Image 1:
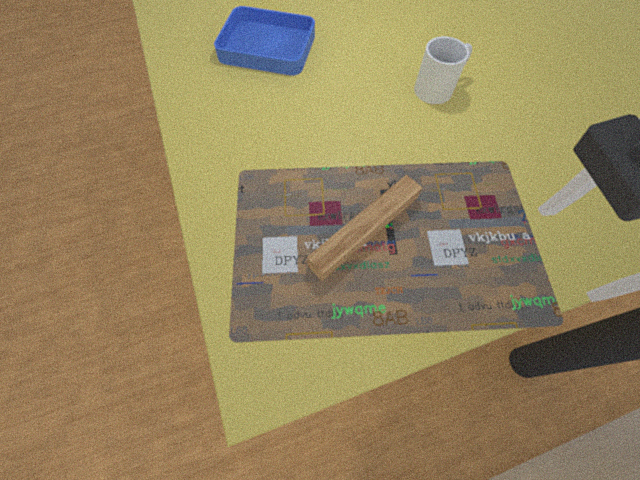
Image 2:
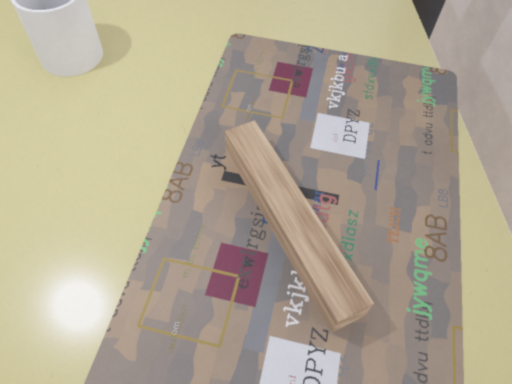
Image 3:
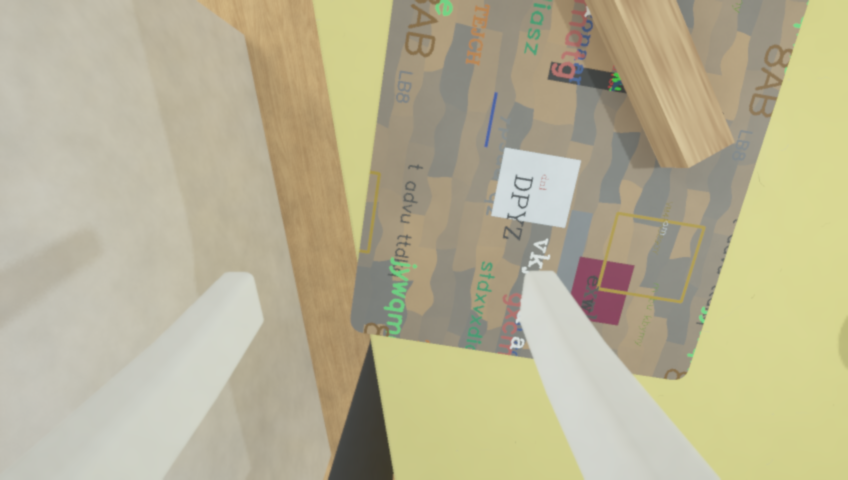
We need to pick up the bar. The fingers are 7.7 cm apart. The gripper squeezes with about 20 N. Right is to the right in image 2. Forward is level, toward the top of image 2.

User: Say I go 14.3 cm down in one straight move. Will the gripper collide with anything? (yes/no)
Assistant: no
